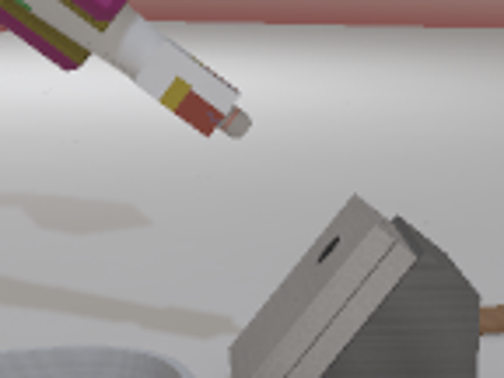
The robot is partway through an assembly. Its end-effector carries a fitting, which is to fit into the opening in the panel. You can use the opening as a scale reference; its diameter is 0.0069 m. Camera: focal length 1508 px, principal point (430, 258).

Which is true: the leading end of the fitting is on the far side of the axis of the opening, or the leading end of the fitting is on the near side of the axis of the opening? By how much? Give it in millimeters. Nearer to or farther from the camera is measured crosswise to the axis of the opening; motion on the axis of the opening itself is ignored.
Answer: Unclear from this view: somewhere between 2.0 mm to the near side and 14.0 mm to the far side. A closer look or another angle would help.
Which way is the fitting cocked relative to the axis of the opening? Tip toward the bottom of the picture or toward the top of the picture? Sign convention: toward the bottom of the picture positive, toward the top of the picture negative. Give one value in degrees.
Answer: -1
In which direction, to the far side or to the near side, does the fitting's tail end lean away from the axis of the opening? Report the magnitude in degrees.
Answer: far side, 2°
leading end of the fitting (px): (246, 131)
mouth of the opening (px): (328, 250)
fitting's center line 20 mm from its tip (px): (168, 73)
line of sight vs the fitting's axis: 86°
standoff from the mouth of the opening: 28.6 mm
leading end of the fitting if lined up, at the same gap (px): (221, 167)
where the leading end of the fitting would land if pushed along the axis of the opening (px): (351, 213)
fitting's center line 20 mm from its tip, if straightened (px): (170, 71)
